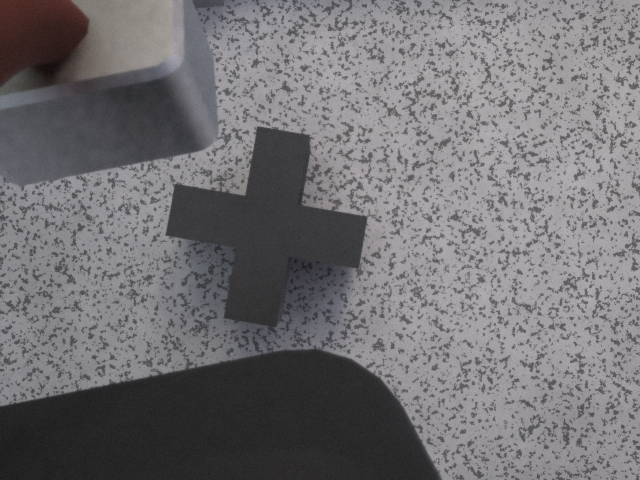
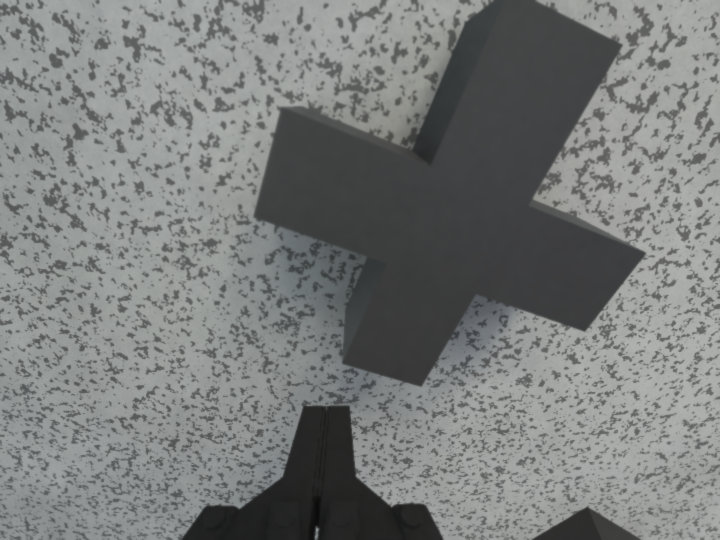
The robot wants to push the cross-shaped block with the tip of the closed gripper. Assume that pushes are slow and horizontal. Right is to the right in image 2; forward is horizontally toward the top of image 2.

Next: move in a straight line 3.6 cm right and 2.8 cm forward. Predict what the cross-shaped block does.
It slides, and turns counterclockwise by about 20° (seen from above).
